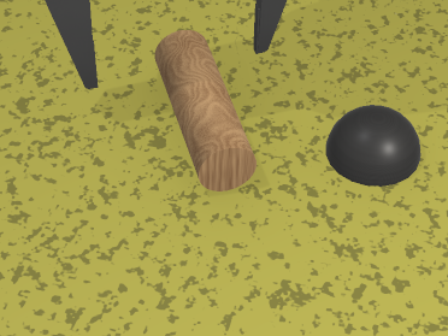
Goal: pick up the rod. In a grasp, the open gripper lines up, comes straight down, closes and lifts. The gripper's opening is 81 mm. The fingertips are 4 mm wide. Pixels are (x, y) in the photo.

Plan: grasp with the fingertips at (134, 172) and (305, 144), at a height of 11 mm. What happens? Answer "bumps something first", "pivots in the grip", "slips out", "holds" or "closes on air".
holds
